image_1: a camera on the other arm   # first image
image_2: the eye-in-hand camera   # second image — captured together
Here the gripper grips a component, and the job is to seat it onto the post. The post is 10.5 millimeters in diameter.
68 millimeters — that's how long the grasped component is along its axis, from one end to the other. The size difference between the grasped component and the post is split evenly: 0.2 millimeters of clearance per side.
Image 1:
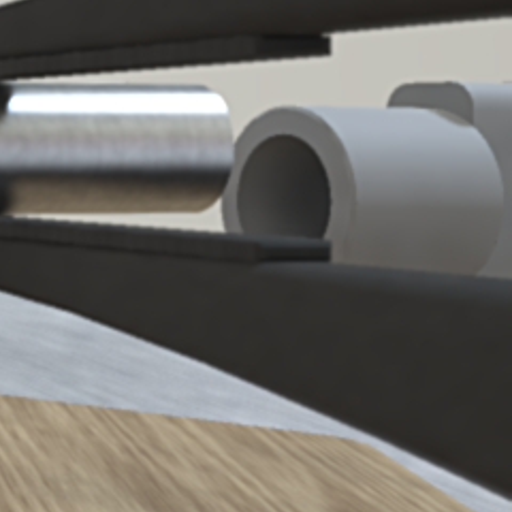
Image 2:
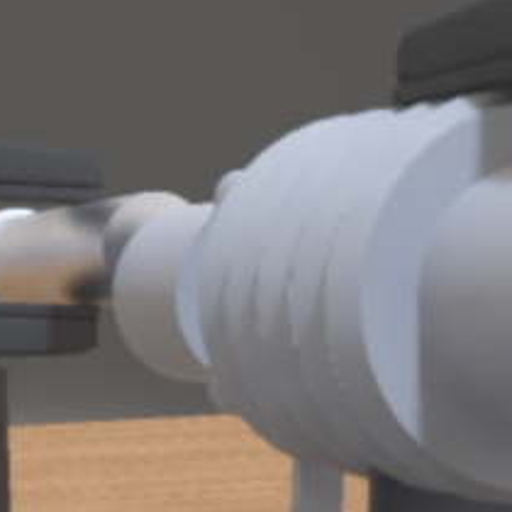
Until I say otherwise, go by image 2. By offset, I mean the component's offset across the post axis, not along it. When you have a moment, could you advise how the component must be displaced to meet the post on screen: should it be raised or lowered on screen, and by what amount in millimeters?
Raised, 4 mm

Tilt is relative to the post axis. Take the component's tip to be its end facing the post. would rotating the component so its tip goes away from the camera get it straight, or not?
yes

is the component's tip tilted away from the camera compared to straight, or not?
no

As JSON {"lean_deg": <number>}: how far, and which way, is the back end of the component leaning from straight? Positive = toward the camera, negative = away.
{"lean_deg": -2}
